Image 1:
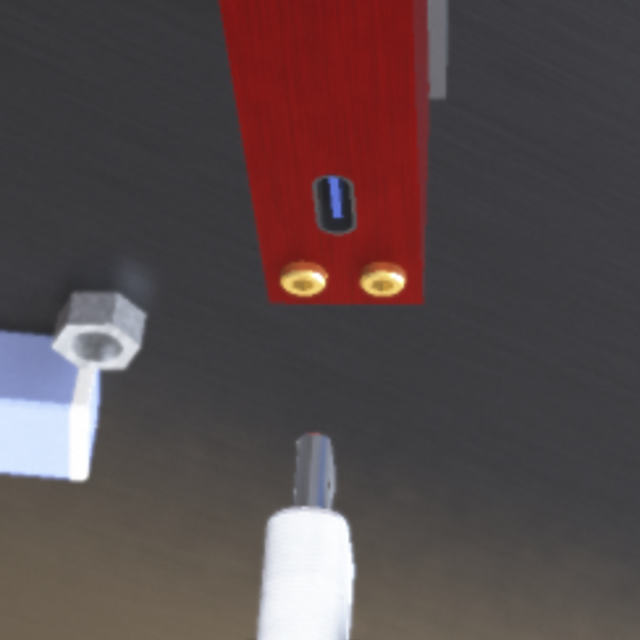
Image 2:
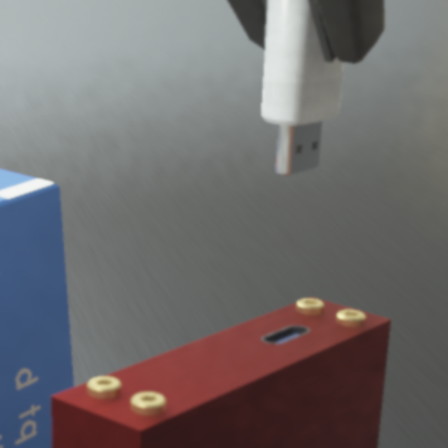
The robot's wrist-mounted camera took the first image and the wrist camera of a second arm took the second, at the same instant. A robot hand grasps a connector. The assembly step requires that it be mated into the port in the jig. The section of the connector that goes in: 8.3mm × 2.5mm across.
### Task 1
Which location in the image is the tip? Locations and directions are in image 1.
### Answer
[317, 455]

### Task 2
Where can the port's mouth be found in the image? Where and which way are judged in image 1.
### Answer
[335, 204]

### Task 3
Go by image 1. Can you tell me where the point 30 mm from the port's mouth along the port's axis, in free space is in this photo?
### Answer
[312, 536]

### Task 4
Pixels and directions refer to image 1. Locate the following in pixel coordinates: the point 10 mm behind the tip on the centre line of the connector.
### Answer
[308, 579]

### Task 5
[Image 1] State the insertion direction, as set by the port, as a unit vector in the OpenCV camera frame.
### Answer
[0.00, -0.77, 0.64]

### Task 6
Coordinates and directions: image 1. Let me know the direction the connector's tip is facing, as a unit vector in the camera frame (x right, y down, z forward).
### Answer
[0.00, -0.77, 0.64]

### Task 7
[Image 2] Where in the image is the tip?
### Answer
[297, 170]

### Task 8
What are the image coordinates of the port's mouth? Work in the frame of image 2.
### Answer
[285, 334]

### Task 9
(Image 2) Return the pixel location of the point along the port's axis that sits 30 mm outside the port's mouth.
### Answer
[301, 120]

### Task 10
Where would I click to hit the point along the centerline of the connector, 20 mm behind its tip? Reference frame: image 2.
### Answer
[308, 15]

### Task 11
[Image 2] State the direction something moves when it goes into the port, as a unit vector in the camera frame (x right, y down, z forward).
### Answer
[-0.06, 0.92, 0.39]

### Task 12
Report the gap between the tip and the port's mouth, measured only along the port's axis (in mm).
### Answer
23.4 mm

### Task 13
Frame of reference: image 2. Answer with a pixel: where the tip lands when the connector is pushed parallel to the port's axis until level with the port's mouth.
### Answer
[285, 335]

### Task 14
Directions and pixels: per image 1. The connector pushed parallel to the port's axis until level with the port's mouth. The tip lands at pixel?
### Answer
[334, 204]

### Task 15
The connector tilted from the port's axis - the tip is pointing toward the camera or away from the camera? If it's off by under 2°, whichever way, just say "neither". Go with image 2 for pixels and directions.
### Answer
neither

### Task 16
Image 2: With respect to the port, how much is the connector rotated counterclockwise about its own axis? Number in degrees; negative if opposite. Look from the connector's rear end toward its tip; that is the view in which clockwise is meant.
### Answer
0

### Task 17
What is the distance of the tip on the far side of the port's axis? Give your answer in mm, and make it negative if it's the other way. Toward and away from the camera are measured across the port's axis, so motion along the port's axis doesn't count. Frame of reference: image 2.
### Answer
-0.1

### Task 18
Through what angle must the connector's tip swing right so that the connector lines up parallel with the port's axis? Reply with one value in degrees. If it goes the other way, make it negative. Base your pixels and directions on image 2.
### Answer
0

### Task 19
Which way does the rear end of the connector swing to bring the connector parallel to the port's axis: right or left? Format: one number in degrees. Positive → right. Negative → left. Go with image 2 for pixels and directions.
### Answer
0
